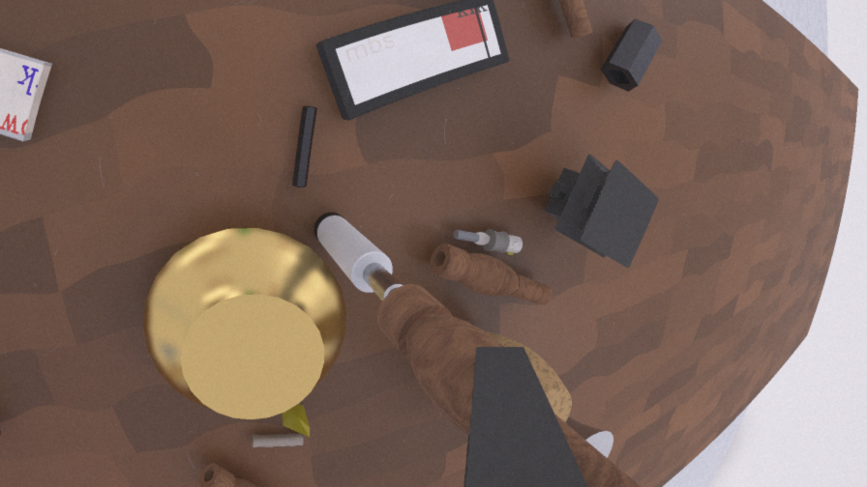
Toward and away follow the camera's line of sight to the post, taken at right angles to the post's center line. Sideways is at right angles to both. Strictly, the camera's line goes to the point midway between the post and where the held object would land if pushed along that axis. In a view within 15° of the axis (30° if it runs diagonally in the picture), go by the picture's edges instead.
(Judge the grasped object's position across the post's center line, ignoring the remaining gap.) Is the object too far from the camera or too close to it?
Too close to the camera, by 2.0 mm.
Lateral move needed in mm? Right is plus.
1.3 mm
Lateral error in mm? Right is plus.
-1.3 mm
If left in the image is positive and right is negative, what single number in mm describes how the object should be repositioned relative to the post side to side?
-1.3 mm
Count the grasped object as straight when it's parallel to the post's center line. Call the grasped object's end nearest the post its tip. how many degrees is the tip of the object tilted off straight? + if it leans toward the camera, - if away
+6°
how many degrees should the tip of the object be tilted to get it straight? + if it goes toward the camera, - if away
-6°
